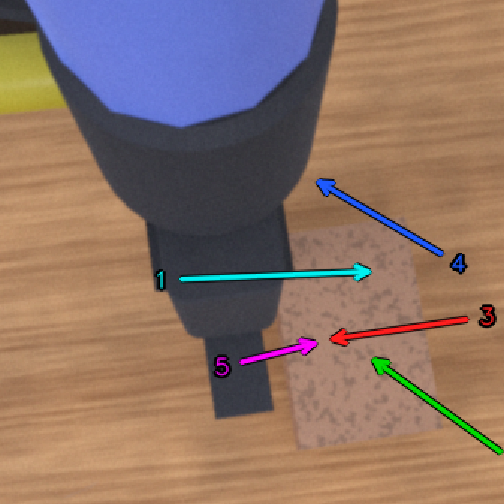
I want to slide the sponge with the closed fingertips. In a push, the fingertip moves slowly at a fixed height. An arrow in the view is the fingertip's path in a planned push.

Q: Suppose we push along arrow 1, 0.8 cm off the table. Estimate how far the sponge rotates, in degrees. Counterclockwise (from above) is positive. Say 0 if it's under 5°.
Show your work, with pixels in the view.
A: The push goes from (182, 279) to (368, 271).
In the view, it goes mostly right.
The center of mass is at (349, 336).
The push's line passes above the center of mass.
Pushing right, above the center of mass, turns it clockwise.
Answer: -43
